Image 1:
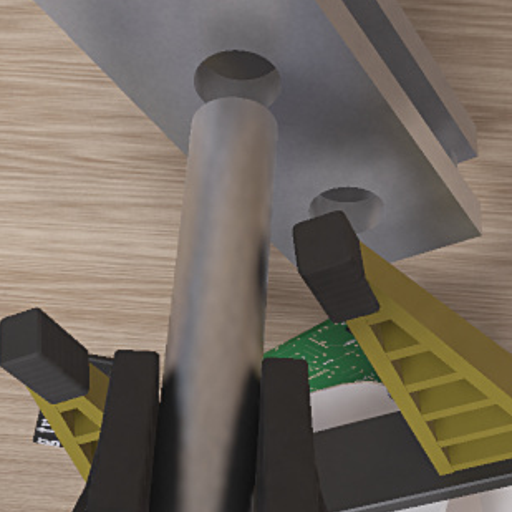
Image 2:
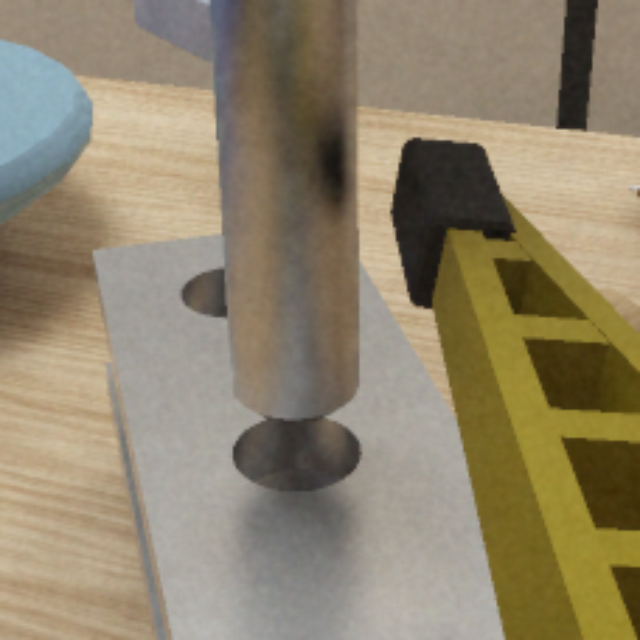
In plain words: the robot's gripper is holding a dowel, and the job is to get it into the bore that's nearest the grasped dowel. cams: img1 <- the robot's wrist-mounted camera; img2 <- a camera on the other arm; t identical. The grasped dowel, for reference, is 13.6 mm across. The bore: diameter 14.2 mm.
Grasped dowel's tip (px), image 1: (235, 118)
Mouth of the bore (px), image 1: (237, 83)
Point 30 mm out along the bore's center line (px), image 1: (224, 234)
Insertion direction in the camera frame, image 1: [0.08, -0.88, 0.47]
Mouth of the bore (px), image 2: (296, 451)
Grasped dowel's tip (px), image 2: (295, 398)
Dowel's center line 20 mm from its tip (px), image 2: (290, 231)
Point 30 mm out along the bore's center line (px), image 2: (289, 204)
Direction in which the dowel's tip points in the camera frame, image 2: [0.03, 0.88, 0.47]
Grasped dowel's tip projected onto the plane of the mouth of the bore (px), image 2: (297, 452)
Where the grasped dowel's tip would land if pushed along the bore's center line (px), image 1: (238, 84)

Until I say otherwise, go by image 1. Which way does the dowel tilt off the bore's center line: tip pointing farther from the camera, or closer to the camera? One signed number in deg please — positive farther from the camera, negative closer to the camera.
0

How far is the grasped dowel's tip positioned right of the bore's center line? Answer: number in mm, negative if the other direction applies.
0.2
